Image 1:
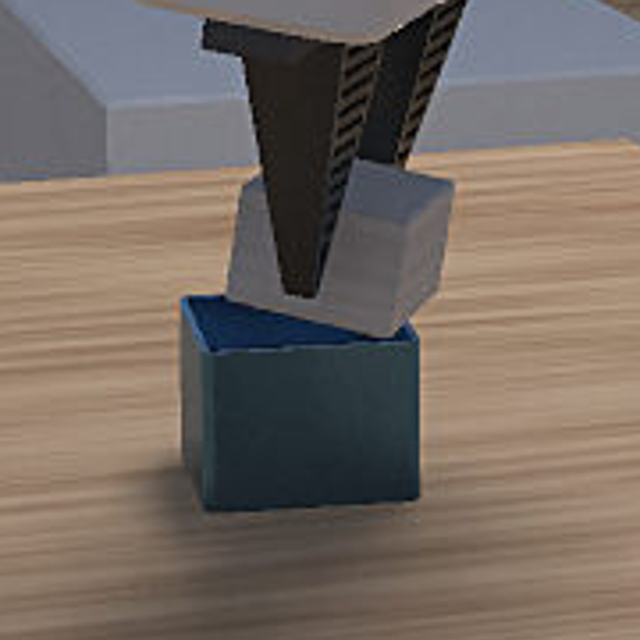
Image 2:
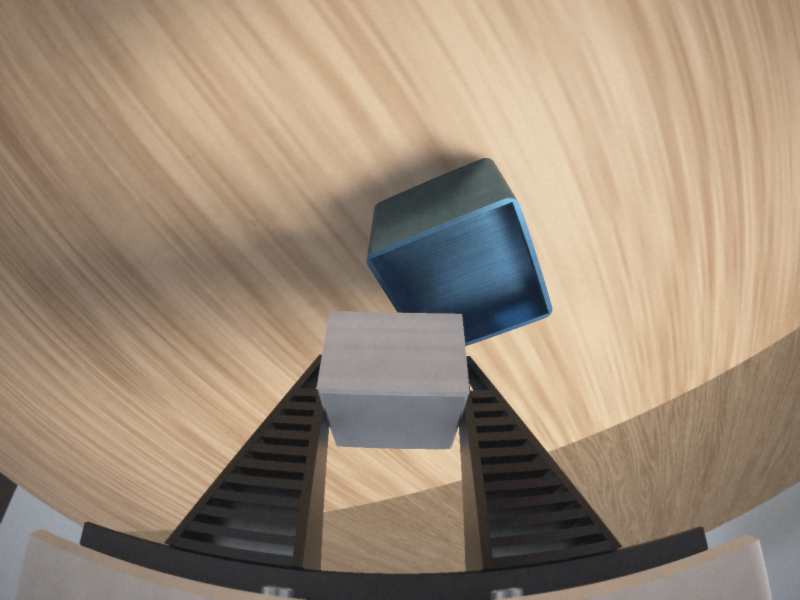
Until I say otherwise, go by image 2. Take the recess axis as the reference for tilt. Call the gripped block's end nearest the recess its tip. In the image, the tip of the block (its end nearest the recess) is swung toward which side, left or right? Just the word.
right
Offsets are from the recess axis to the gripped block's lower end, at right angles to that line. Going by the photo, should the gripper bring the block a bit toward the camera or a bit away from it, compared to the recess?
A bit toward the camera, 10.3 mm.
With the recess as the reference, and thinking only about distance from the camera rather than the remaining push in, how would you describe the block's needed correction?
Closer to the camera
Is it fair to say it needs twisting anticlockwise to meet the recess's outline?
Yes
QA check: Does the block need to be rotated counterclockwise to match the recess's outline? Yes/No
Yes
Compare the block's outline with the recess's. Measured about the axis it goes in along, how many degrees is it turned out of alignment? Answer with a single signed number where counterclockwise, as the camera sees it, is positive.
-27 degrees
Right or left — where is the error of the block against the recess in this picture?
Left
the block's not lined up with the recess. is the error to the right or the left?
to the left
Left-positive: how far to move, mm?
-19.2 mm
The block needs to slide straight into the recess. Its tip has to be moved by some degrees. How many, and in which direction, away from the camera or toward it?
9 degrees, away from the camera.
